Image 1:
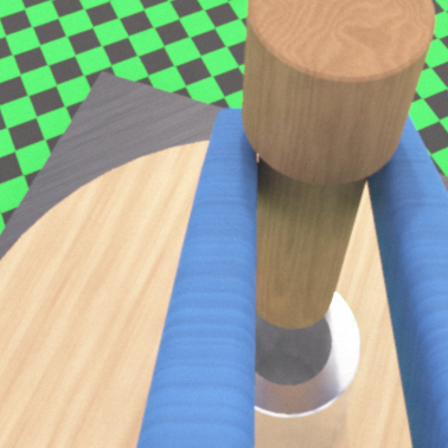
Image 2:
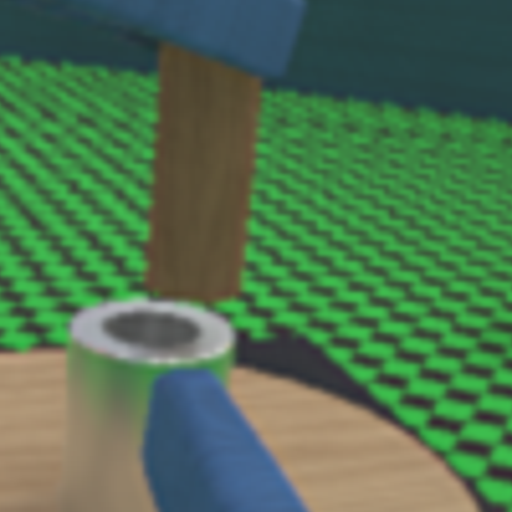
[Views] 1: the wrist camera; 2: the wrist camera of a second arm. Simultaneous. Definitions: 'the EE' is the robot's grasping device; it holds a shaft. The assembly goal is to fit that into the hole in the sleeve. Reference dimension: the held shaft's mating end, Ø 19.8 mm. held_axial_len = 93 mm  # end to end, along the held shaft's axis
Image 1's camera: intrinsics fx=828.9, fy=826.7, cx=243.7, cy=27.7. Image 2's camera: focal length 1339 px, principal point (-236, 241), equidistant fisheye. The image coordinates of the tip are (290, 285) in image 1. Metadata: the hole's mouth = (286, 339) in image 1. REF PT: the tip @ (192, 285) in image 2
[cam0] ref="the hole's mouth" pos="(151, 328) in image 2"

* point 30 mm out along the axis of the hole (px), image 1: (290, 282)
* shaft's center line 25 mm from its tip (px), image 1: (300, 233)
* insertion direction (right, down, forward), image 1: [0.01, 0.66, 0.75]
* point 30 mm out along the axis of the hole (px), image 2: (160, 179)
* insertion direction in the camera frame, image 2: [0.03, 0.95, 0.30]
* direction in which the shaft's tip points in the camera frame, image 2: [0.02, 0.94, 0.34]
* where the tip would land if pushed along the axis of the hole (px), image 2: (190, 321)
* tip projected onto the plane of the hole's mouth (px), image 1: (289, 299)

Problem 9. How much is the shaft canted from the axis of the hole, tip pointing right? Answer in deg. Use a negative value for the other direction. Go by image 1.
-3

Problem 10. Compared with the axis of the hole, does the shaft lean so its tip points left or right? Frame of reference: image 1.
left

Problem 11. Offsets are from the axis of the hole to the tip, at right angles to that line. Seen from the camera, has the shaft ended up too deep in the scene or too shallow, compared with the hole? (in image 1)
Too deep

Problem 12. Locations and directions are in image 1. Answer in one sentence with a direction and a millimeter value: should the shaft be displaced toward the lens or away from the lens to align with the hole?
It should be displaced 9 mm toward the lens.

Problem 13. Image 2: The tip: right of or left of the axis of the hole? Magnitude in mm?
8 mm right

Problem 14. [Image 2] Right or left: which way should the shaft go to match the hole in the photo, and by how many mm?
Left, 8 mm

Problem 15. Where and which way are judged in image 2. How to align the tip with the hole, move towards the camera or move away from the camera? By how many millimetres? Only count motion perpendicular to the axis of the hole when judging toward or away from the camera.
5 mm towards

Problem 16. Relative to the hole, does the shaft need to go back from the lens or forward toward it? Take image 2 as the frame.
Forward toward the lens, 5 mm.
